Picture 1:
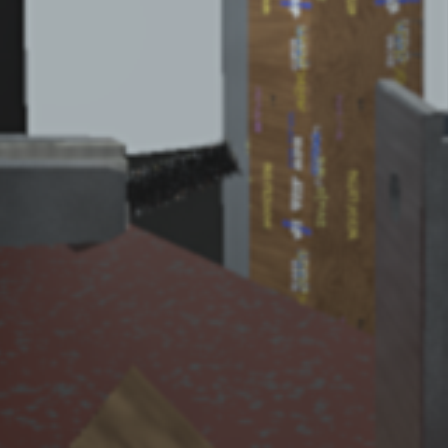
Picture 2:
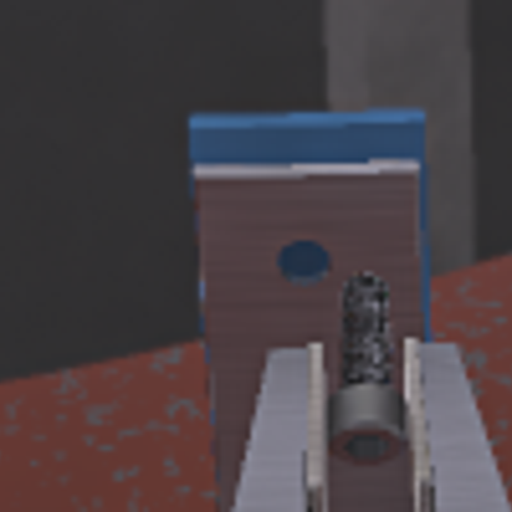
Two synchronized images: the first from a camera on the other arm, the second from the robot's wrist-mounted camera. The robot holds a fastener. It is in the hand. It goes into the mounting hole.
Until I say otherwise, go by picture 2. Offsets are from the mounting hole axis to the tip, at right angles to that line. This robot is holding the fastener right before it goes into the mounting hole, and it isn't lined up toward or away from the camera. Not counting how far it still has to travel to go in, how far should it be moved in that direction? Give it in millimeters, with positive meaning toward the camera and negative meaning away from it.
-6.6 mm

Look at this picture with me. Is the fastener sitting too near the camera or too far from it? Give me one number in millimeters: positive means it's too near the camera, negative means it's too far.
+6.6 mm

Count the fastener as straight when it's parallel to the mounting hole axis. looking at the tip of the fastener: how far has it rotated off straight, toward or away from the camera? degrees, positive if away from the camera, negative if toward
-21°

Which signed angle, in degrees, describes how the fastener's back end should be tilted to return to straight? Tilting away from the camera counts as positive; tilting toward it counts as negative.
-21°
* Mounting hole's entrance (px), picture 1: [395, 196]
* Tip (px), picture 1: [235, 154]
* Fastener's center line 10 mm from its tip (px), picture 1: [151, 187]
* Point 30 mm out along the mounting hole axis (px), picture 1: [136, 198]
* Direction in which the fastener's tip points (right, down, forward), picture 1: [0.92, -0.37, -0.11]
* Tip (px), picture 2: [365, 287]
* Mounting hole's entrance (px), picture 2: [304, 263]
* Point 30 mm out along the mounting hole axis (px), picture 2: [300, 393]
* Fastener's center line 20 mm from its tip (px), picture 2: [366, 438]
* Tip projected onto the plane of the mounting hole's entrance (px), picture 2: [361, 212]
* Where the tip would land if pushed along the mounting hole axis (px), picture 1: [407, 152]
